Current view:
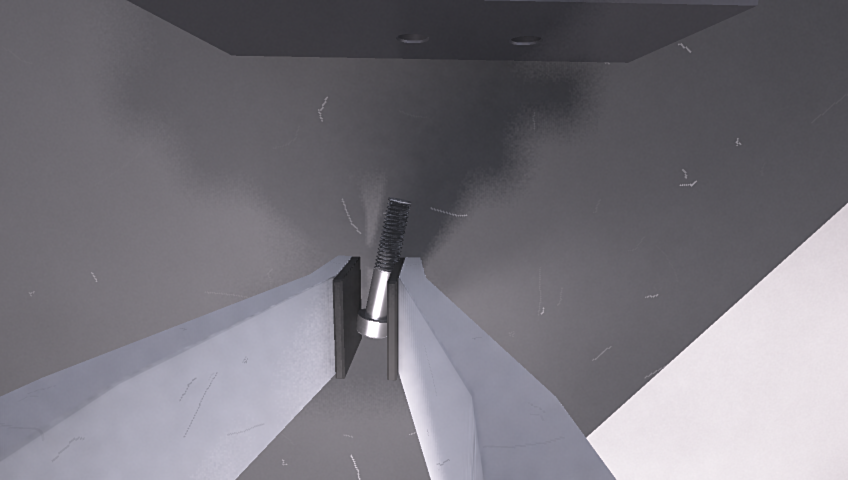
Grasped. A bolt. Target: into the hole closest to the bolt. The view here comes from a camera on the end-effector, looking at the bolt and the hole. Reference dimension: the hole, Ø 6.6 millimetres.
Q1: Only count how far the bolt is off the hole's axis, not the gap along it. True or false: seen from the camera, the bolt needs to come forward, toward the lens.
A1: True
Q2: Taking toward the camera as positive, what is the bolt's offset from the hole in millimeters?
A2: -1.3 mm
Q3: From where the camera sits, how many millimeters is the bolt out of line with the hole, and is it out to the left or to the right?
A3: 2.7 mm, to the left
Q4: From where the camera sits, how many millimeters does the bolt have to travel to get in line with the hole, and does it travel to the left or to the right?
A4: 2.7 mm, to the right
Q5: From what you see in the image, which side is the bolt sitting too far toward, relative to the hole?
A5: The left
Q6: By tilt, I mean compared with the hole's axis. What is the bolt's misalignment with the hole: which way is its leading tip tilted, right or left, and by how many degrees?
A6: Right, 11.5 degrees
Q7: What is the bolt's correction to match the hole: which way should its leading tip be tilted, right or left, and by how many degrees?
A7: Left, 11.5 degrees
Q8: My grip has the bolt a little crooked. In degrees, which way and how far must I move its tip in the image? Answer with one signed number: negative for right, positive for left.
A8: 11.5°
